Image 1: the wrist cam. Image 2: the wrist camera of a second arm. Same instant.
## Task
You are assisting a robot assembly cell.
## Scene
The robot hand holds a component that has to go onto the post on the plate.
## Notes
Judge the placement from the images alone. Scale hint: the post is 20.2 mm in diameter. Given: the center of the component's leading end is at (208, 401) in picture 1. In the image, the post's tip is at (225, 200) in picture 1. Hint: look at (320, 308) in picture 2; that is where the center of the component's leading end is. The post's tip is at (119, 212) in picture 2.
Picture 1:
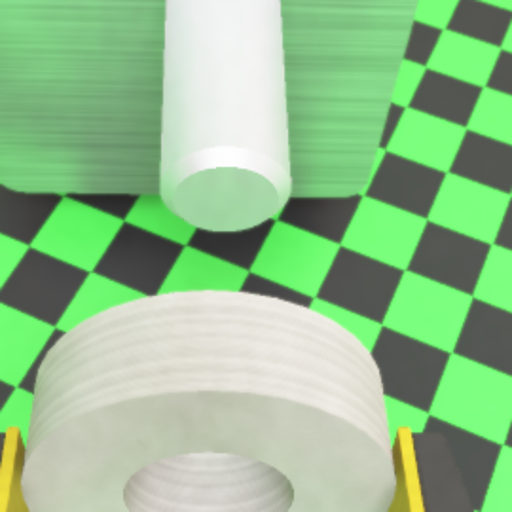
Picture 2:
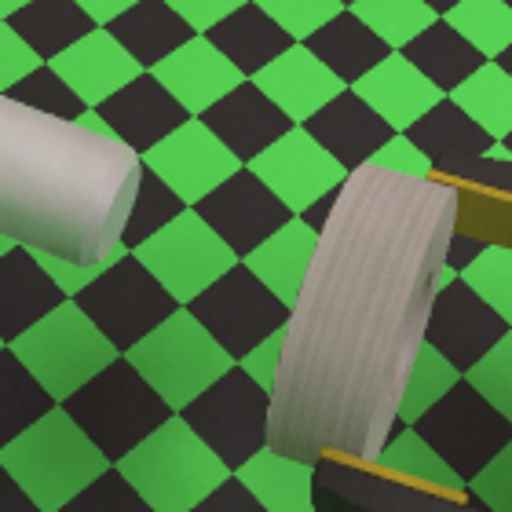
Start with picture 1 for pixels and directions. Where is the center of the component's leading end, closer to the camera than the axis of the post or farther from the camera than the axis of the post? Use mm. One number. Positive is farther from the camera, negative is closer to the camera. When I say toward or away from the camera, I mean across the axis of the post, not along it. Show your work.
Picture 1: leading end at (208, 401), post at (225, 200)
Picture 2: leading end at (320, 308), post at (119, 212)
Let g be the gap along the axis, d the offset away from picture 1's camera, and s the offset to the right in picture 1
s ≈ -2.6 mm
In picture 1 it looks 26.5 mm out along the axis: 0.79 g + 0.61 d + 0.01 s = 26.5
In picture 2 it looks 33.1 mm out along the axis: 0.98 g + 0.18 d + 0.08 s = 33.1
Solving: g = 34.1 mm, d = -0.7 mm
Final answer: -0.7
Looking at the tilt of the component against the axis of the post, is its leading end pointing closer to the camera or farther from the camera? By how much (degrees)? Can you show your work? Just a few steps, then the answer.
Leading end at (208, 401)
10 mm back along its center line: (208, 467)
If it were straight, that would be at (208, 473)
The difference has a component of 4.5 px closer to the camera
At about 2.9 px/mm, that's 4.5 / 2.9 = 1.6 mm
Its rear end leans asin(1.6 / 10) = 9° that way, so its leading end points farther from the camera
Final answer: farther, 9 degrees
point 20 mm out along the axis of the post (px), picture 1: (226, 313)
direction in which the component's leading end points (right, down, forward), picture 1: [0.00, -0.76, 0.65]
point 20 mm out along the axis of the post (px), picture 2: (239, 261)
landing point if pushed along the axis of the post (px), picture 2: (112, 224)
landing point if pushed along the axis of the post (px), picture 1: (208, 198)
